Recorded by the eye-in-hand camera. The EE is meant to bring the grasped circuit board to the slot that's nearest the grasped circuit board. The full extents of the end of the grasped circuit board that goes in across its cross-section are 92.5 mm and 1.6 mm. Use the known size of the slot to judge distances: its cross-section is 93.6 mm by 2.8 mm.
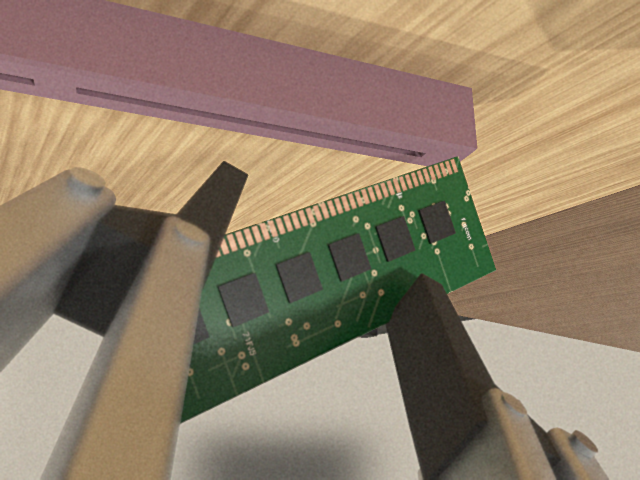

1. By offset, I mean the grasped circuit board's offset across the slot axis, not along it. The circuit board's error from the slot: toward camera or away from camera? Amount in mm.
Toward camera, 8.9 mm.
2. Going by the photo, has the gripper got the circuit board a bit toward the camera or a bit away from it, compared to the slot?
A bit toward the camera, 8.9 mm.
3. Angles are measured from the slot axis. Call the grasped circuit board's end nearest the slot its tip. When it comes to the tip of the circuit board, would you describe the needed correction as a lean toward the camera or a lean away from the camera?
Away
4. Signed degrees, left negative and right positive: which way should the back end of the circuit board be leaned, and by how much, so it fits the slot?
-20.9°
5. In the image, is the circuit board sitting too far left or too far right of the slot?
Right
